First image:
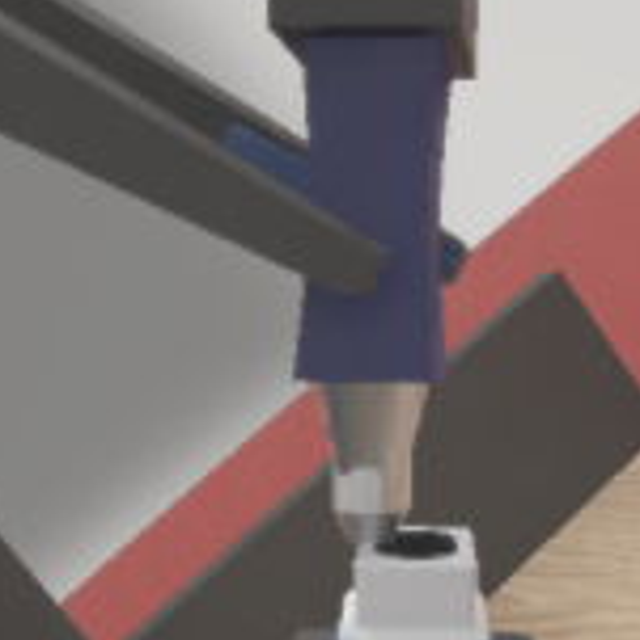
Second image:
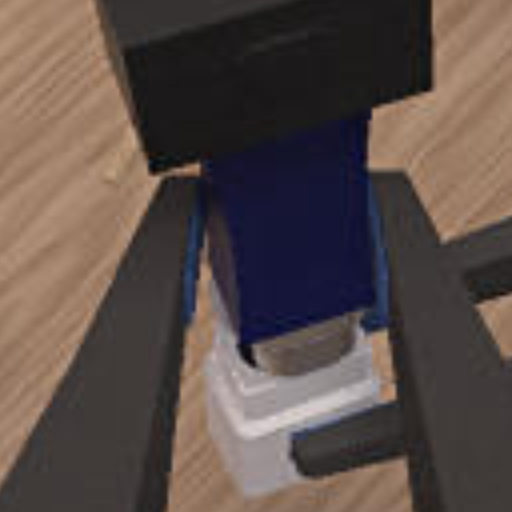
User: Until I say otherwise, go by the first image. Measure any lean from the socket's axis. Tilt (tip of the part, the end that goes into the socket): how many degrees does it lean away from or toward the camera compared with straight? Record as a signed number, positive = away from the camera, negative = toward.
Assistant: -5°
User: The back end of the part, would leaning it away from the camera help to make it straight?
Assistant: No
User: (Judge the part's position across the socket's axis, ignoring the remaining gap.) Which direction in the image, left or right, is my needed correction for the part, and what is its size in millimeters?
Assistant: Right, 4.6 mm
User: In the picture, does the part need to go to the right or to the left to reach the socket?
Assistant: It needs to go to the right.
